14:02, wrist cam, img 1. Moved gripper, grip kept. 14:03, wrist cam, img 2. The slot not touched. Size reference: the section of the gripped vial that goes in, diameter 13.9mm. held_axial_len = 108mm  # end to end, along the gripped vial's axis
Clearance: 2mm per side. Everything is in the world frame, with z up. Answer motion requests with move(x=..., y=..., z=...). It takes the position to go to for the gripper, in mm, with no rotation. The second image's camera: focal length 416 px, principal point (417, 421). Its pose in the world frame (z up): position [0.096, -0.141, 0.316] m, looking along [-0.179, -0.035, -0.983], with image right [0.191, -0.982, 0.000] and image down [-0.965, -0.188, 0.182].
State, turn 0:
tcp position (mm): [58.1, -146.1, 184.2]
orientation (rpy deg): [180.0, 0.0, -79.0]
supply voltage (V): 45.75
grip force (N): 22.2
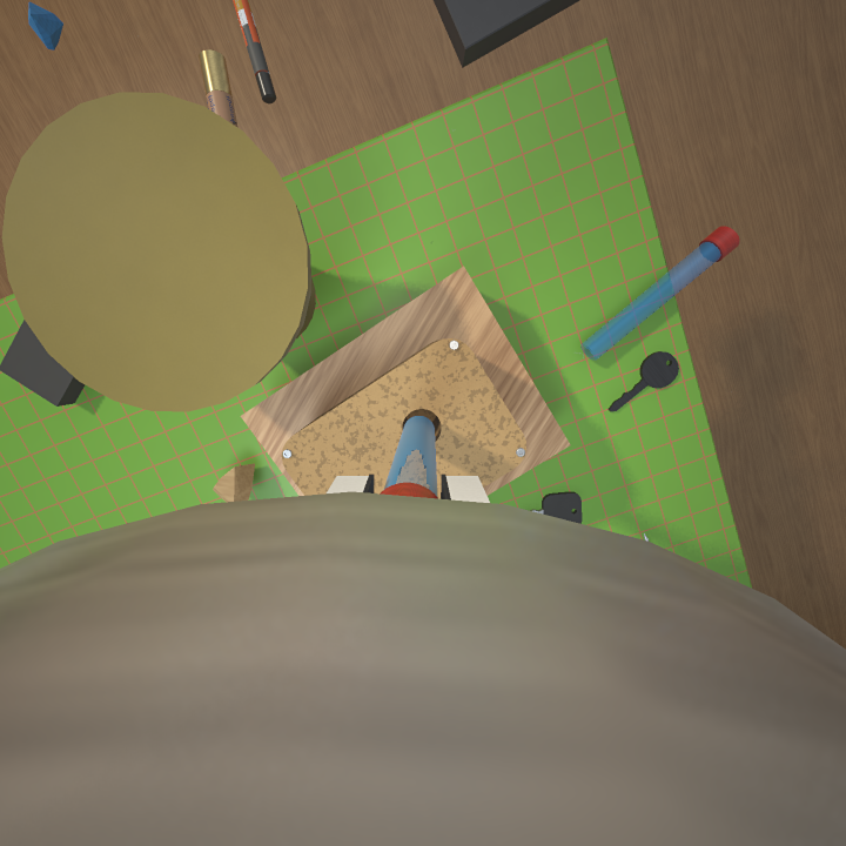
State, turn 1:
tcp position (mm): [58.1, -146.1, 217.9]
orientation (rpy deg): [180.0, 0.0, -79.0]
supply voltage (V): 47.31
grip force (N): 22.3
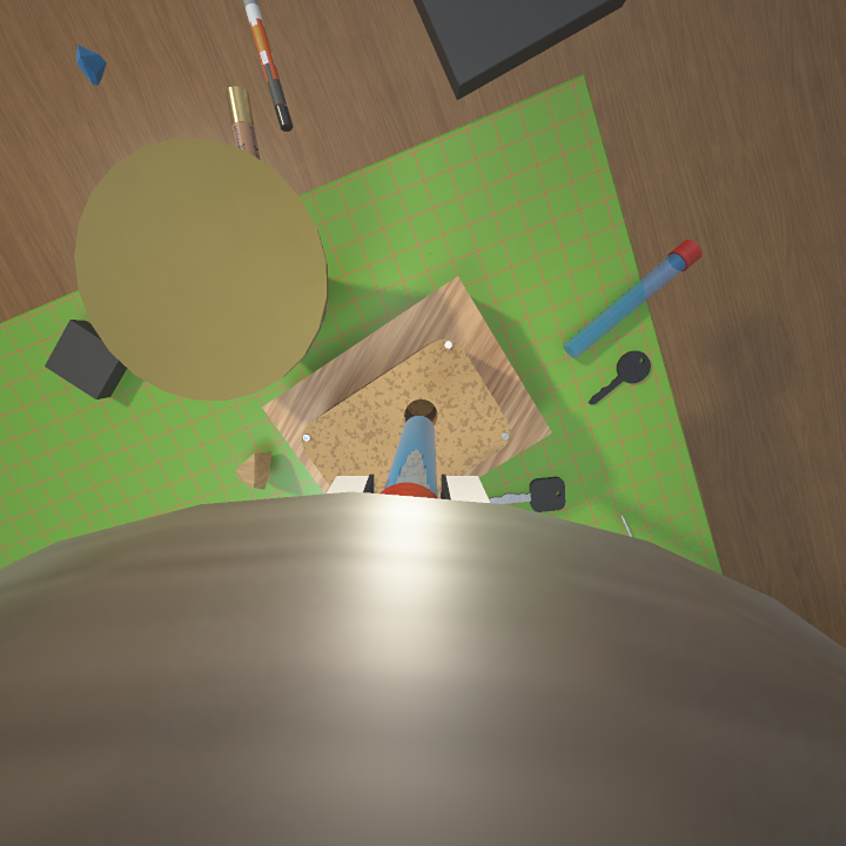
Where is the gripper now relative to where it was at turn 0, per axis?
[0.0, 0.0, 33.7]
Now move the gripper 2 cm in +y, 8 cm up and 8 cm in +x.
move(x=138.1, y=-126.1, z=297.9)
